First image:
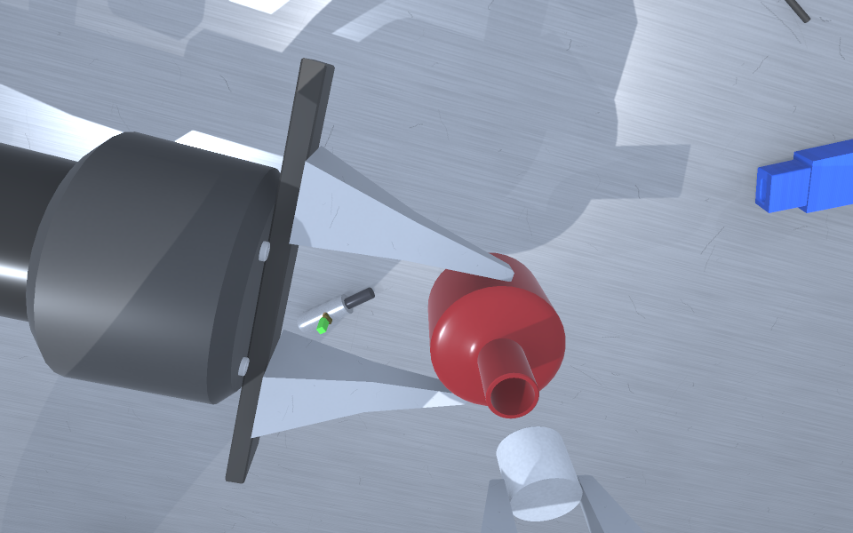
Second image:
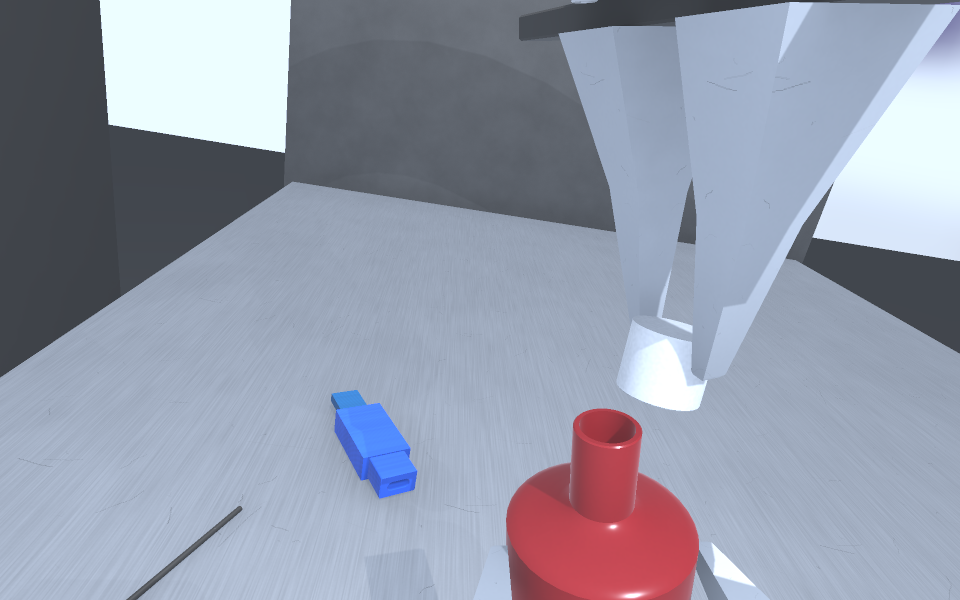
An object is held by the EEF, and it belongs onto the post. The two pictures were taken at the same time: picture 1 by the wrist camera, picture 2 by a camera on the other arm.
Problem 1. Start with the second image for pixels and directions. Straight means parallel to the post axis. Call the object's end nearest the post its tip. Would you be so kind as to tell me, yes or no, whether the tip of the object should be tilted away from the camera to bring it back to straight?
Yes
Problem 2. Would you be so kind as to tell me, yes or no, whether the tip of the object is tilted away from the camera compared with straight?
No
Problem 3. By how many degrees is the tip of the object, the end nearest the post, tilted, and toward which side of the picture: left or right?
9° to the left
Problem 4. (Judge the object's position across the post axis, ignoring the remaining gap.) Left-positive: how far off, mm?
-9.1 mm
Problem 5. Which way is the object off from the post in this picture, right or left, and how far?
Right, 9.1 mm
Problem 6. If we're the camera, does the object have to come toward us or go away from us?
toward us
